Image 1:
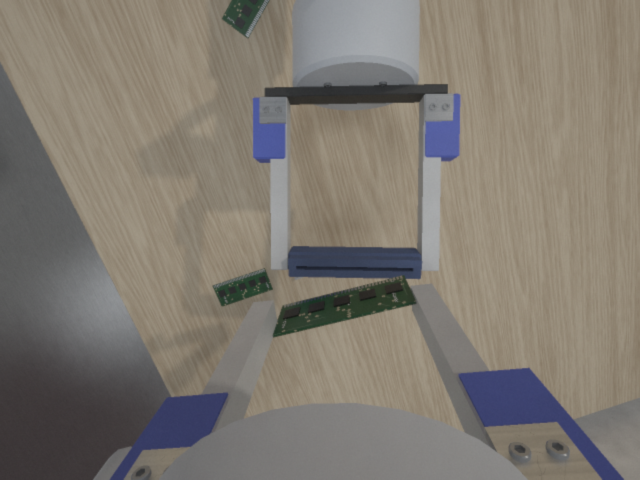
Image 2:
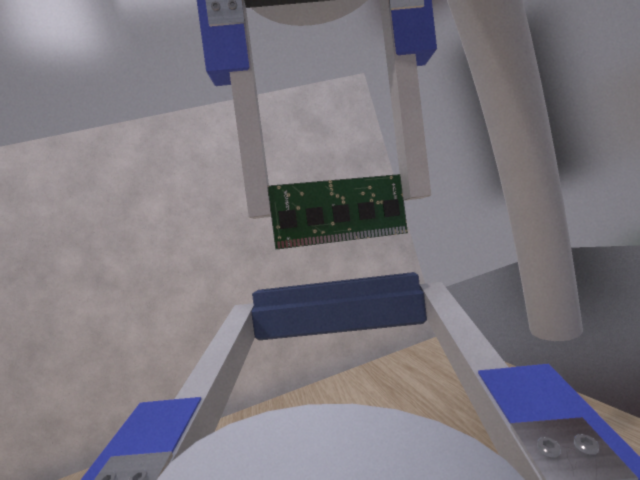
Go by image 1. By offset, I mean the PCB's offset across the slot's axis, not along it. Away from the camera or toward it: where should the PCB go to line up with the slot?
Toward it
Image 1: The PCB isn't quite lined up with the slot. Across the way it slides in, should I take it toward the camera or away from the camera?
toward
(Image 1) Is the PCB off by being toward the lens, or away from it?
Away from the lens, 6.0 mm.
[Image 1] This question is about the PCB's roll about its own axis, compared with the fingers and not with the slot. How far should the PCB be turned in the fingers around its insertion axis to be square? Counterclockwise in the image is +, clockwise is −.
-8.6°
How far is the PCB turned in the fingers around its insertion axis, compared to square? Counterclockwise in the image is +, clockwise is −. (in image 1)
8.6°
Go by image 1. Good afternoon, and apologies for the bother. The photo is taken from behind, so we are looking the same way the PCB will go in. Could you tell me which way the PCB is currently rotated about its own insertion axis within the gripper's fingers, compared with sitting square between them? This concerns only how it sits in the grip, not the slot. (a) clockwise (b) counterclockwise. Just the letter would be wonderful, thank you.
b
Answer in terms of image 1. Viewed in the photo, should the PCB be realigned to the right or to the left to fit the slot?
Right
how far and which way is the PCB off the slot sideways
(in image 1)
7.9 mm left
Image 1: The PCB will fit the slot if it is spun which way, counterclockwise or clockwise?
clockwise
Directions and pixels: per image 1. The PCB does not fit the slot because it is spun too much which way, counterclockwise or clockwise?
counterclockwise
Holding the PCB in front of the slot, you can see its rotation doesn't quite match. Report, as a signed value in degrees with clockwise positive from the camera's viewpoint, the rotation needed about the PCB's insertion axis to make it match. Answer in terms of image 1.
+16.4 degrees
